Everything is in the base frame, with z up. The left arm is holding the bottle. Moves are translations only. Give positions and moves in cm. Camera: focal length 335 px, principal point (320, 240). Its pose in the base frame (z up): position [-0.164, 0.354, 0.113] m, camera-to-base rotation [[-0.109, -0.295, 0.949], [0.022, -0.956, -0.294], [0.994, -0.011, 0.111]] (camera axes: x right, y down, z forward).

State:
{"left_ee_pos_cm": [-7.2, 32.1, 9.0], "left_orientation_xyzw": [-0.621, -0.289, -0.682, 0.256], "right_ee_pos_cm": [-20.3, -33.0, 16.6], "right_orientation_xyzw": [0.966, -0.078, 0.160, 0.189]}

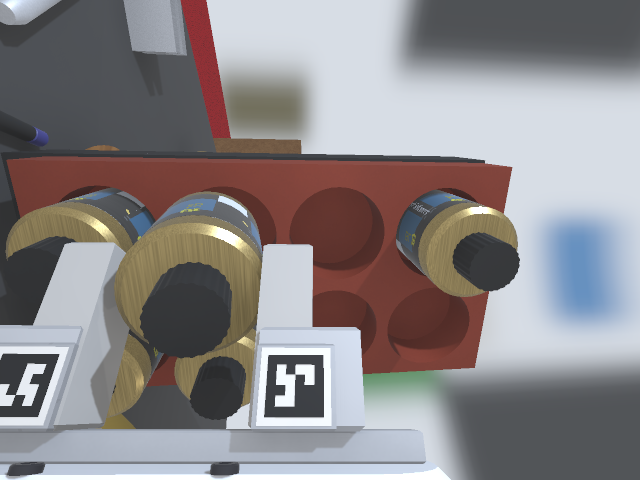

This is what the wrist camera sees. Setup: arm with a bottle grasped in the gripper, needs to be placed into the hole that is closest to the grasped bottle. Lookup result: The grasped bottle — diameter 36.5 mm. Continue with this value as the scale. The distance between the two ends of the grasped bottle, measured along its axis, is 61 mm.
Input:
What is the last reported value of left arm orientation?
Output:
[-0.621, -0.289, -0.682, 0.256]
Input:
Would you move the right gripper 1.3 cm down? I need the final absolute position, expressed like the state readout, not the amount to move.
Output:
[-20.3, -33.0, 15.3]
